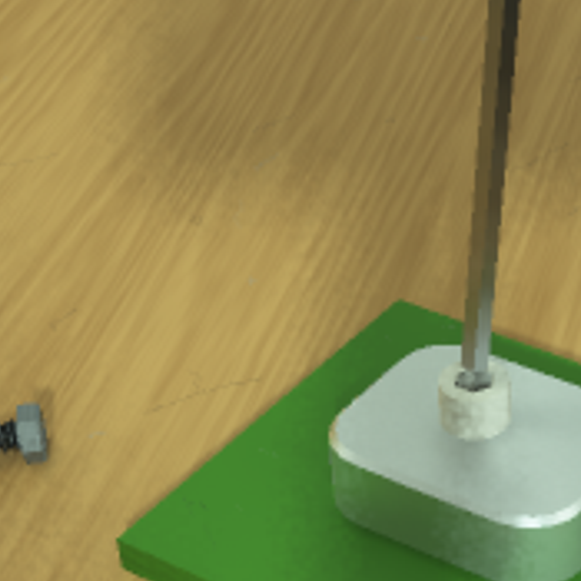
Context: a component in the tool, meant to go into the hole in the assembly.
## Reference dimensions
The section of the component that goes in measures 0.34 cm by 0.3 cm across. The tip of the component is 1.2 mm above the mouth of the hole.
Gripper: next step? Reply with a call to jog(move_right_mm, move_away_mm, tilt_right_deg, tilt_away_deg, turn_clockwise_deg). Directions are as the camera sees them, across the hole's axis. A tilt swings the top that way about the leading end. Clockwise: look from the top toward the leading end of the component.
jog(0.0, -1.1, -5, -2, 0)

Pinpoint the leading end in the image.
(474, 365)

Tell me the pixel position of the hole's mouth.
(474, 380)

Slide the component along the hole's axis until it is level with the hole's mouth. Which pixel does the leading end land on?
(474, 374)

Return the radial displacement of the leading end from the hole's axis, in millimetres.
1
